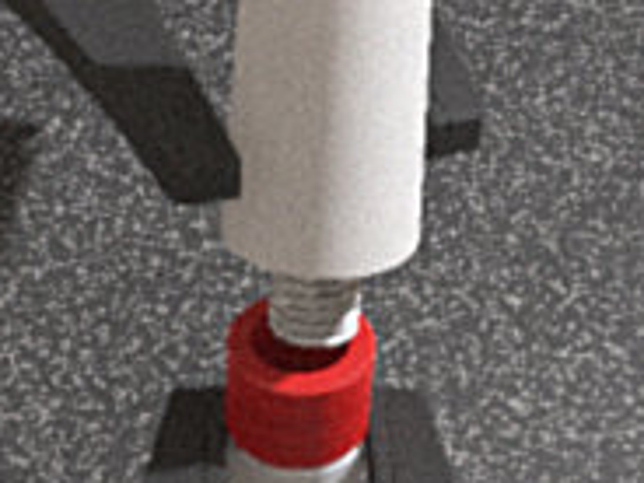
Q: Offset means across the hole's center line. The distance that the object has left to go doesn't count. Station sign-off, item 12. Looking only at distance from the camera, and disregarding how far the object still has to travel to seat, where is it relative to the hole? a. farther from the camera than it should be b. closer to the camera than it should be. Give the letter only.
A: a
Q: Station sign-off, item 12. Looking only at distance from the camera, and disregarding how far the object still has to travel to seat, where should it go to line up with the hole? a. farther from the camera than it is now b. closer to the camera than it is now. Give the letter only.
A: b
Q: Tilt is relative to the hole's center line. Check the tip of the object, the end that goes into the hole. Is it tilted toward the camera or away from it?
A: Toward the camera
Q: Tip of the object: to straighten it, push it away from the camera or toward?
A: Away
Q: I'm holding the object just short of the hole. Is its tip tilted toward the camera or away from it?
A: Toward the camera.
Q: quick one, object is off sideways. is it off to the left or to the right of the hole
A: to the right
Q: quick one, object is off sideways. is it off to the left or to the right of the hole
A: to the right
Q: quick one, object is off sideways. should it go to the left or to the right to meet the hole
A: to the left
